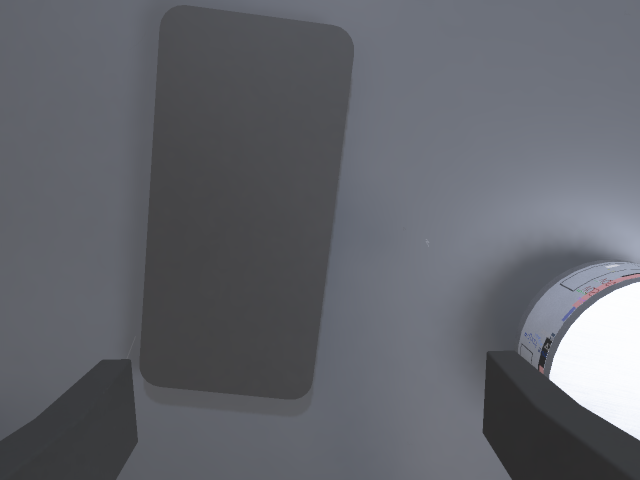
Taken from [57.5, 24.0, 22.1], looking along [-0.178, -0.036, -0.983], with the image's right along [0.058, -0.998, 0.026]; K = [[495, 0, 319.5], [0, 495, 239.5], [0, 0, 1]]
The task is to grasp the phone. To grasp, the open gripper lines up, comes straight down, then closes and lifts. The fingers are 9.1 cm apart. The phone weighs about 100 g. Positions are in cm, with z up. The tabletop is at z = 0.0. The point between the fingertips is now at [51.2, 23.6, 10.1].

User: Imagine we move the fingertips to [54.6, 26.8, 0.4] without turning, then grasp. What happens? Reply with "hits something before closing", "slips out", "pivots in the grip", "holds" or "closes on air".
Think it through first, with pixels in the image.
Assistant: Open fingertips: [135, 215] and [343, 212]
Their height above the table: 0.4 cm
Way in: clear.
The fingers overlap it by 0.5 cm from their tips.
Width at the pads: 8.1 cm
Once gripped, the pads press on it about 5° from head-on.
Weight: about 100 g
Center of mass: [242, 215], 0.1 cm horizontally from the middle of where it's gripped
The pads can hold that.
Answer: holds

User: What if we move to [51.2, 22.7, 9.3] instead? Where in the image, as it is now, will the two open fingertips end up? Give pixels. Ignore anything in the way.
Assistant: [175, 387] and [502, 379]

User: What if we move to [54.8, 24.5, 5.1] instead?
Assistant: [154, 230] and [418, 225]
